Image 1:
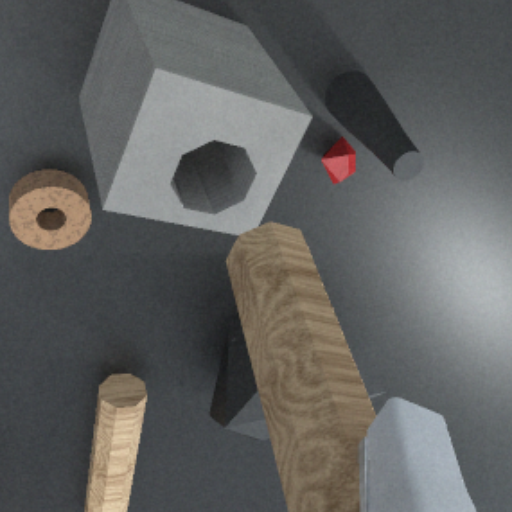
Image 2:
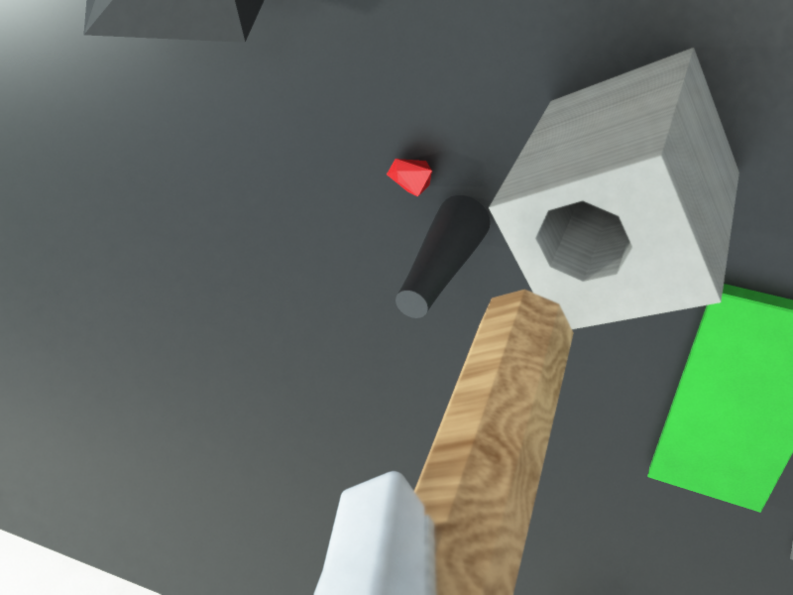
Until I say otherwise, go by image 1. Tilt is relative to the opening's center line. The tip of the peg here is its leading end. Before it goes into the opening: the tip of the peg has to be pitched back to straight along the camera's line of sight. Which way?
Toward the lens
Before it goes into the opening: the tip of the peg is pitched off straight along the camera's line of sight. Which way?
Away from the lens
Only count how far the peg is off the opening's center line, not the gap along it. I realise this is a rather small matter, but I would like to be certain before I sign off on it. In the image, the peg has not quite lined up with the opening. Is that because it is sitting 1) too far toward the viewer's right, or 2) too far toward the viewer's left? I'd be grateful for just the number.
1
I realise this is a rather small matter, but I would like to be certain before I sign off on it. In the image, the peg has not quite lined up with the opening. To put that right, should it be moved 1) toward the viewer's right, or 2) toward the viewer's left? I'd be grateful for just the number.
2
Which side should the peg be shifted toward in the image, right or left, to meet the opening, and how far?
Left, 4.2 mm
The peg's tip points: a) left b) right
b
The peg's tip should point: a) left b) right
a
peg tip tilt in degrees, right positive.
4.7
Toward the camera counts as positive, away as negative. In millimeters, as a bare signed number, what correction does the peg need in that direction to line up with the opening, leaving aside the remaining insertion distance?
4.3
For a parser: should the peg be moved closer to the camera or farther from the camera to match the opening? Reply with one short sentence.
It should be moved closer to the camera.
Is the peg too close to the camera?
No.
